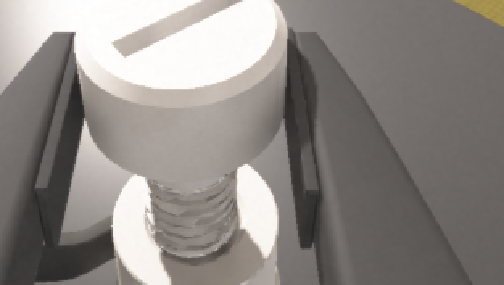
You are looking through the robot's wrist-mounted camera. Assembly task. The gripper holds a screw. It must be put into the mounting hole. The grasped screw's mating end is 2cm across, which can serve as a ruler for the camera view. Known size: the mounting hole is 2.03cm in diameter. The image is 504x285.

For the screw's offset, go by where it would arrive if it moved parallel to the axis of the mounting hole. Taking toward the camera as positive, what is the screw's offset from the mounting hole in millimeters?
3 mm

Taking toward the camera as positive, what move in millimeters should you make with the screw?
-3 mm

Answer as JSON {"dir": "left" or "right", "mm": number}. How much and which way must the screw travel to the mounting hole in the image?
{"dir": "right", "mm": 1}

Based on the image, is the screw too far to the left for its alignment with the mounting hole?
Yes
